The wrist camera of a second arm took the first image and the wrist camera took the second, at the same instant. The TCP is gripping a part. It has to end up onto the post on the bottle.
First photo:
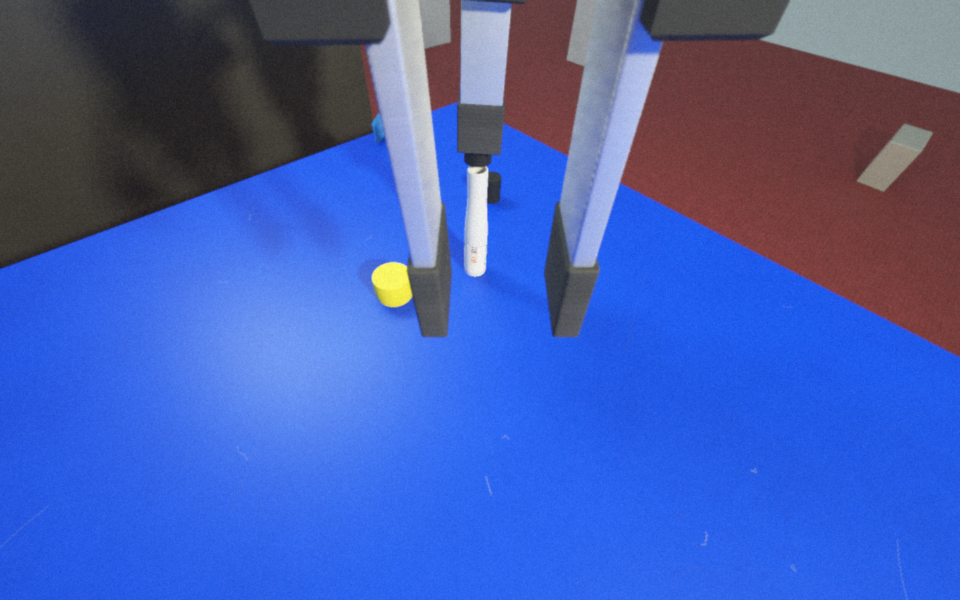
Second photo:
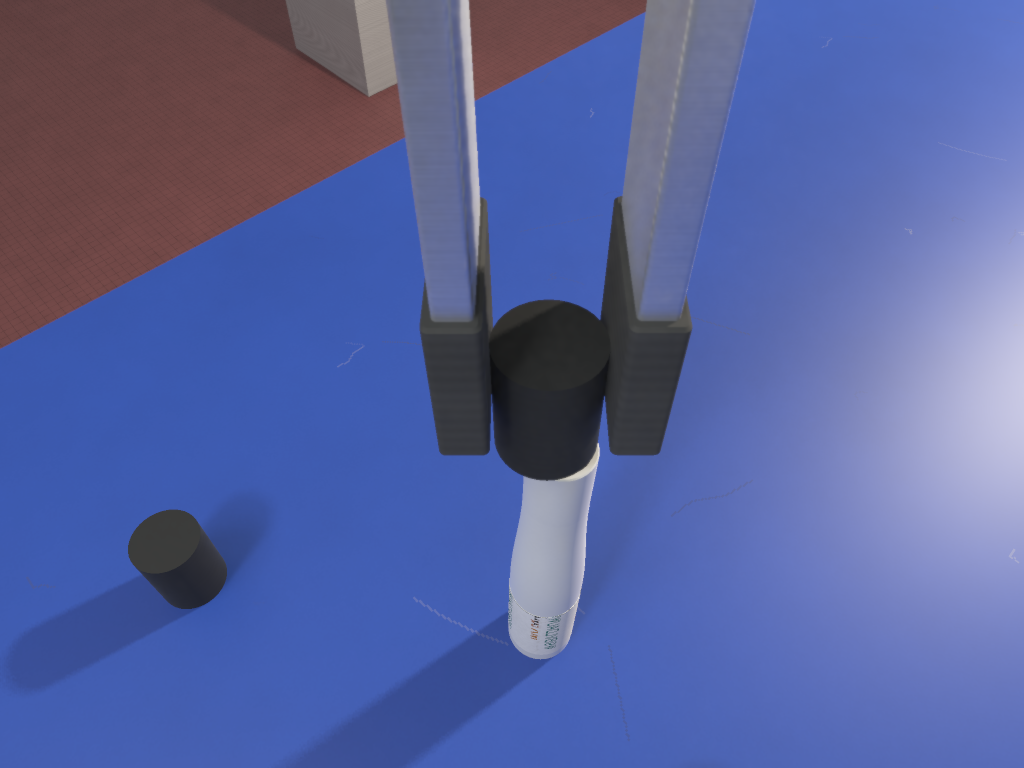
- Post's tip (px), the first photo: [477, 169]
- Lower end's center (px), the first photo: [477, 160]
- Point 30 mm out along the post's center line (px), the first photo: [479, 123]
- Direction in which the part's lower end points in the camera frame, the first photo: [-0.05, 0.67, 0.74]
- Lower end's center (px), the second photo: [545, 436]
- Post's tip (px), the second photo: [562, 448]
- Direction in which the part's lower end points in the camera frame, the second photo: [0.01, 0.62, 0.78]
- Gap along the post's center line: 4.2 mm
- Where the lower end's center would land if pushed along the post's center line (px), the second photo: [544, 449]
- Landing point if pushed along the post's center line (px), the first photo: [477, 166]
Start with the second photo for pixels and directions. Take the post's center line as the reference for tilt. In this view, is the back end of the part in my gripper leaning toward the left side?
Yes
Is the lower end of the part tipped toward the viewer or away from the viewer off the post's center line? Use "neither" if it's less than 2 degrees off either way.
neither
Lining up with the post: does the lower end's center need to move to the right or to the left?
Right
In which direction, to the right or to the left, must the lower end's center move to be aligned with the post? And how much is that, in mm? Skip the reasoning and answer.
3.1 mm right
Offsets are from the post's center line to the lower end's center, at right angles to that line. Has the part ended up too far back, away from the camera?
No
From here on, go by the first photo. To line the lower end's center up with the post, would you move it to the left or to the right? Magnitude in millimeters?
0.3 mm right
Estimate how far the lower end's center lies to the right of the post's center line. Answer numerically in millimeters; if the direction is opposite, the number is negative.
-0.3
